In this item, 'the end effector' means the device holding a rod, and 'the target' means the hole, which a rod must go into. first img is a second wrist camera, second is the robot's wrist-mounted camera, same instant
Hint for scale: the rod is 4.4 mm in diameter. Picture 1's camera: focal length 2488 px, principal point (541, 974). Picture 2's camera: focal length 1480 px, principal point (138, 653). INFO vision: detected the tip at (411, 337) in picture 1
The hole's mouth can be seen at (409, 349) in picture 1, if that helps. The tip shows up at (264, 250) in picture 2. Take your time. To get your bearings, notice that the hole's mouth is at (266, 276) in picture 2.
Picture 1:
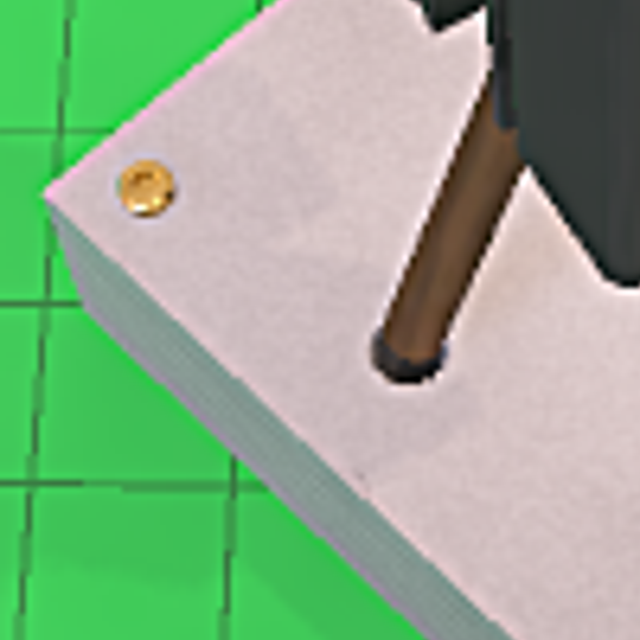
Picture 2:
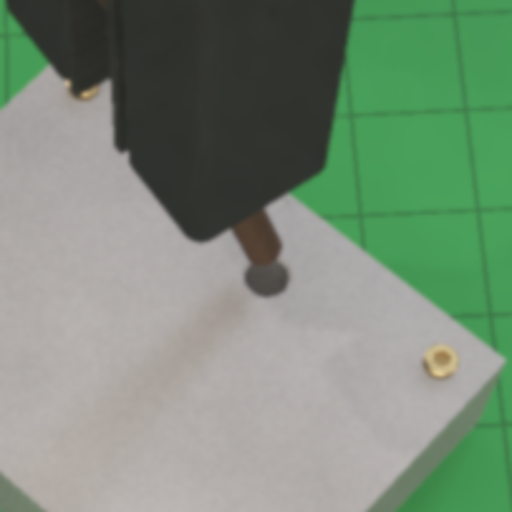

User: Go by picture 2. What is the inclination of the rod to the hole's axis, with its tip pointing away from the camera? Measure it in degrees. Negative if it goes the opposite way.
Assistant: 7
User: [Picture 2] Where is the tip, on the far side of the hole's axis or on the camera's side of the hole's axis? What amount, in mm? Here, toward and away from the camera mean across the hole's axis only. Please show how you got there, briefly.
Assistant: Picture 2: tip at (264, 250), hole at (266, 276)
Picture 1: tip at (411, 337), hole at (409, 349)
Let g be the gap along the axis, d the offset away from picture 2's camera, and s the offset to the right in picture 2
s ≈ -0.6 mm
In picture 2 it looks 2.9 mm out along the axis: 0.51 g + 0.86 d = 2.9
In picture 1 it looks 0.8 mm out along the axis: 0.5 g - 0.82 d + 0.26 s = 0.8
Solving: g = 3.8 mm, d = 1.1 mm
So: far side, 1.1 mm
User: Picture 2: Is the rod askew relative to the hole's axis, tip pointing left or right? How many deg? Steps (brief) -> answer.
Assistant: Tip at (264, 250)
10 mm back along its center line: (243, 210)
If it were straight, that would be at (270, 201)
The difference has a component of 25.9 px left
At about 9.0 px/mm, that's 25.9 / 9.0 = 2.9 mm
Its rear end leans asin(2.9 / 10) = 17° that way, so its tip points right
So: right, 17°
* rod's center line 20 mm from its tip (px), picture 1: (489, 160)
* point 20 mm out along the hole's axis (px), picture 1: (389, 188)
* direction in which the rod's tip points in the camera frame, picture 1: [-0.29, 0.32, 0.90]
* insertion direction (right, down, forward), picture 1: [0.01, 0.27, 0.96]
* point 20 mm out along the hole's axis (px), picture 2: (278, 177)
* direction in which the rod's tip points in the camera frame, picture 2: [0.32, 0.19, 0.93]
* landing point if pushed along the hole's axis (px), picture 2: (262, 267)
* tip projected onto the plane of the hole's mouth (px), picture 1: (414, 364)
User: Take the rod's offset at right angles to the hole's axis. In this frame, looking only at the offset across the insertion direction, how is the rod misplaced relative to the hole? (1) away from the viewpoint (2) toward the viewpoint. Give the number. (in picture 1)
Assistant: 2
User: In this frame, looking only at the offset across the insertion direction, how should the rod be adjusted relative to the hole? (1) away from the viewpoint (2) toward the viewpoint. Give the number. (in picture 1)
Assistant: 1
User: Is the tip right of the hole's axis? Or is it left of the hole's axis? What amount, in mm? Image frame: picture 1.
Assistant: right, 0.2 mm
